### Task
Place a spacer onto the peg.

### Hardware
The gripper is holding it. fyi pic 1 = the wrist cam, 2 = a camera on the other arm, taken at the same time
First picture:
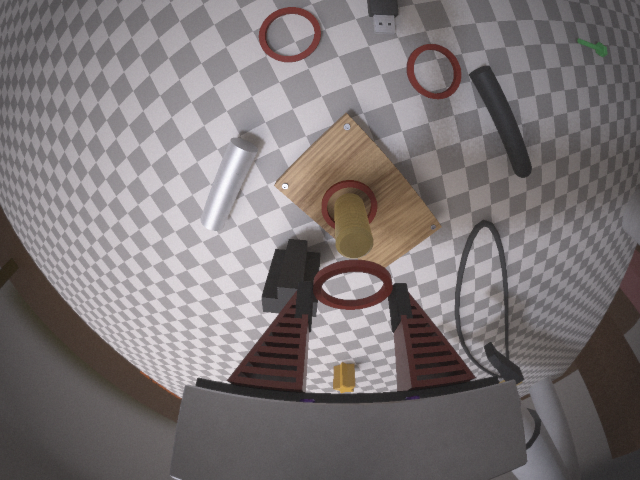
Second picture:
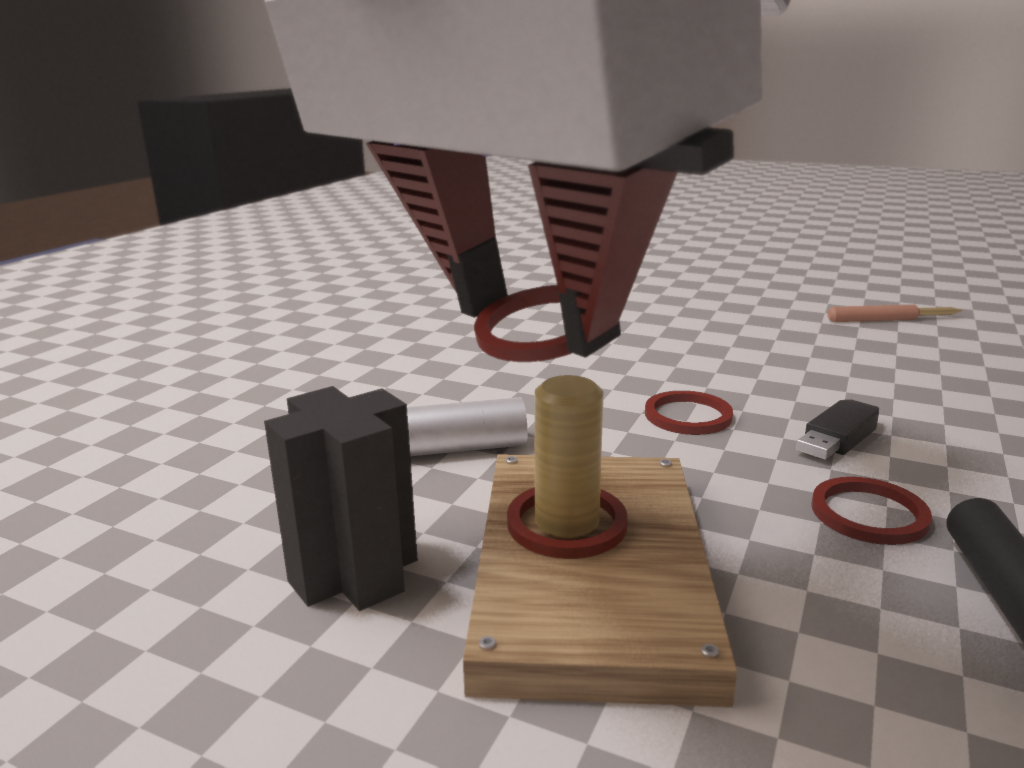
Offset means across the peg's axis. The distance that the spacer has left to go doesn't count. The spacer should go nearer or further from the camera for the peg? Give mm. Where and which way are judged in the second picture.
Further, 5 mm.
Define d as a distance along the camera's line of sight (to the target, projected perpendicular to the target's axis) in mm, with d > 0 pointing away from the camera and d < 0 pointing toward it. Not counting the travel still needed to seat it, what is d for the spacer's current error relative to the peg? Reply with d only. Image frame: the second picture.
-5
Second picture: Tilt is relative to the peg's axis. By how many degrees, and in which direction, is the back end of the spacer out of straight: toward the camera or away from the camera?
9°, toward the camera
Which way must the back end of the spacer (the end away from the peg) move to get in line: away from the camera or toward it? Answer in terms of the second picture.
Away from the camera
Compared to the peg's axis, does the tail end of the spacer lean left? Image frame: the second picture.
yes
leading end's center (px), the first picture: [352, 283]
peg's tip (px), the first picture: [354, 245]
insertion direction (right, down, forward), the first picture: [0.03, -0.55, 0.83]
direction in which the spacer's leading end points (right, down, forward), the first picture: [0.04, -0.72, 0.69]
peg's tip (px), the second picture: [569, 385]
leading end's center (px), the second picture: [543, 327]
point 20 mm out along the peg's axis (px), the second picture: [570, 319]
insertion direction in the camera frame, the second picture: [0.02, 0.92, 0.39]
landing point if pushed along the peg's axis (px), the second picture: [542, 391]
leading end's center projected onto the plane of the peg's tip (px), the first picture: [350, 259]
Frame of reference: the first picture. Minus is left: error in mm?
-3 mm
